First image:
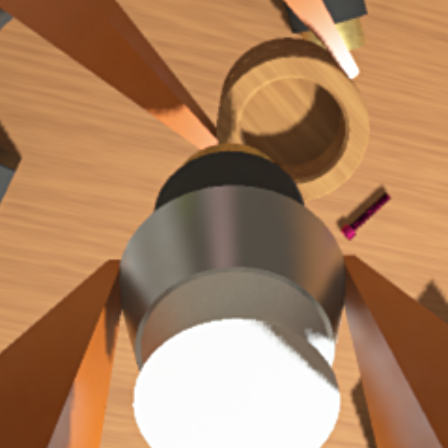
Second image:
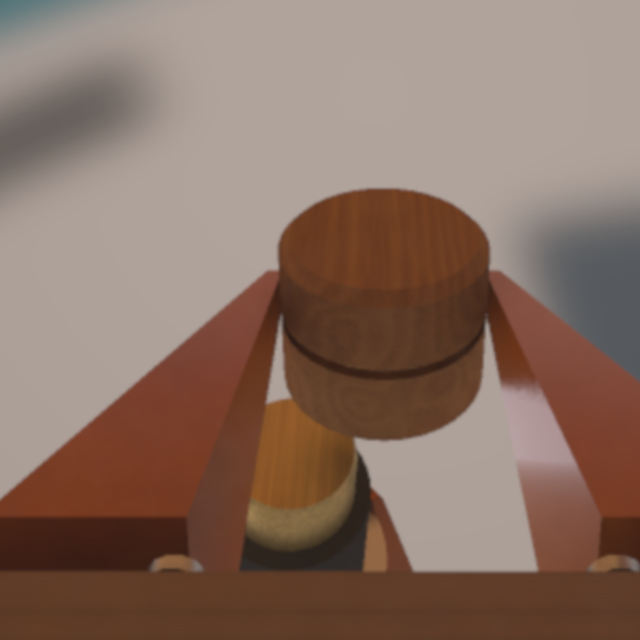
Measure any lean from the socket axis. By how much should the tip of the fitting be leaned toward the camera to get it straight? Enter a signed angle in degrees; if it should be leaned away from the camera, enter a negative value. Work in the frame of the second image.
-8°

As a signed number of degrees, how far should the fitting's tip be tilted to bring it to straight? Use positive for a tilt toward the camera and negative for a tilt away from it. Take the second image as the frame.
-8°

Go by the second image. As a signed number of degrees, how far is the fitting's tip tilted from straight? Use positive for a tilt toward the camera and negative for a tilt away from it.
+8°

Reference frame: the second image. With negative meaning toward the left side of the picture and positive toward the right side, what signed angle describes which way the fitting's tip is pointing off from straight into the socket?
+3°

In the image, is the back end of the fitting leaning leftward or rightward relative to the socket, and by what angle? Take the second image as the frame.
Leftward, 3°

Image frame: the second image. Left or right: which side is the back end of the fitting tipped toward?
Left

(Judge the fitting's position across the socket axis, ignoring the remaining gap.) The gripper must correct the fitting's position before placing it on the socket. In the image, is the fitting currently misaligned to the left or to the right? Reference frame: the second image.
To the left

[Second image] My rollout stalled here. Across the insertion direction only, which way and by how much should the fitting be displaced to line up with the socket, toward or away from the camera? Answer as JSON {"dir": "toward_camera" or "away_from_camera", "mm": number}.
{"dir": "away_from_camera", "mm": 2}
